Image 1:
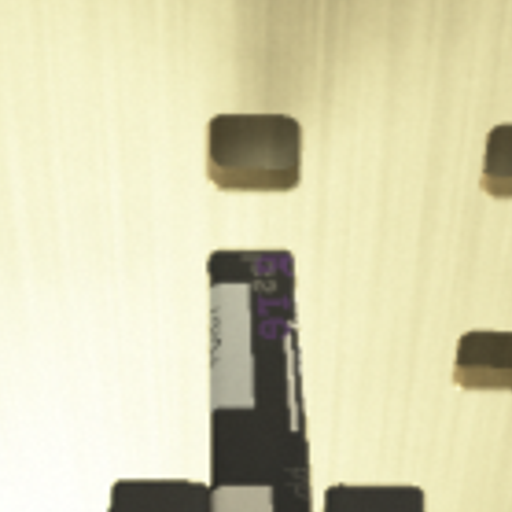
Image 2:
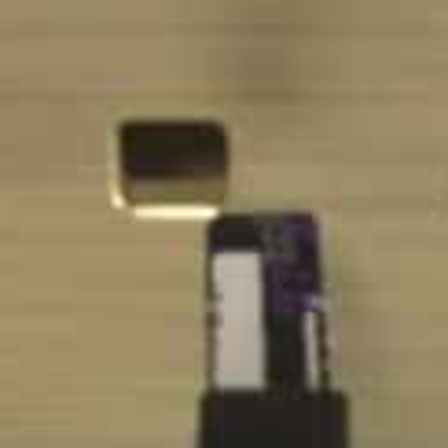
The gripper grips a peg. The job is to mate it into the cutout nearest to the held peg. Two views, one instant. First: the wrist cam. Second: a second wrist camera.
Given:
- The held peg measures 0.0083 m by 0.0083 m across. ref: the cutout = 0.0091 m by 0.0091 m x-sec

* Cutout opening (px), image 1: (253, 154)
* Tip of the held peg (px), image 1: (250, 280)
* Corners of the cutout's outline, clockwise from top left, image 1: (207, 115), (301, 117), (298, 191), (208, 189)
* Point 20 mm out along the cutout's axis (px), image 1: (247, 284)
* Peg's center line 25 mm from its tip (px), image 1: (259, 481)
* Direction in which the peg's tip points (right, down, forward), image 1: [-0.04, -0.73, 0.68]
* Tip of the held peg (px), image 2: (262, 256)
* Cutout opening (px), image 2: (171, 167)
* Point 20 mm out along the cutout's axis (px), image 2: (156, 341)
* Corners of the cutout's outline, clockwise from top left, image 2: (111, 122), (227, 122), (230, 212), (118, 211)
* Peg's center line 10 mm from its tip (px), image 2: (266, 343)
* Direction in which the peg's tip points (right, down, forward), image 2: [-0.03, -0.66, 0.75]
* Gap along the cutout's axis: 10.7 mm
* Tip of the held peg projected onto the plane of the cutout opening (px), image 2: (265, 167)
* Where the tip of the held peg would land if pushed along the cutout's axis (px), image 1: (253, 213)
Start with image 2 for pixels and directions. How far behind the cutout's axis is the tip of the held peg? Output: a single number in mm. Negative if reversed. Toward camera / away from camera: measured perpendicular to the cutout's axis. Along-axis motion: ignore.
-0.5
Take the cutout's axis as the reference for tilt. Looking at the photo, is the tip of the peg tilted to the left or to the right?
To the left.
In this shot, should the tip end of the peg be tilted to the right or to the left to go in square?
It should be tilted to the right.
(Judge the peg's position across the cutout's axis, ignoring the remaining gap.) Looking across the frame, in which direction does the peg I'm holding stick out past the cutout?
To the right.
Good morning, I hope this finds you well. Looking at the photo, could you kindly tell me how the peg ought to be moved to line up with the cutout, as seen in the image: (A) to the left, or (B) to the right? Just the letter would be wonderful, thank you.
A
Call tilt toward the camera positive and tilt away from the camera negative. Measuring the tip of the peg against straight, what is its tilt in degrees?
-3°
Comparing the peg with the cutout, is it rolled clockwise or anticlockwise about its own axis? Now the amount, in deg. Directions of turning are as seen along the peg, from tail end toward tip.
0°
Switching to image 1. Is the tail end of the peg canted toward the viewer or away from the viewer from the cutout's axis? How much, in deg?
Away, 2°
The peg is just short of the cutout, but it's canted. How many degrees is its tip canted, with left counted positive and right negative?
+3°
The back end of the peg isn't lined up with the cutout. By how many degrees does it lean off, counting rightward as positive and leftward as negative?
+3°
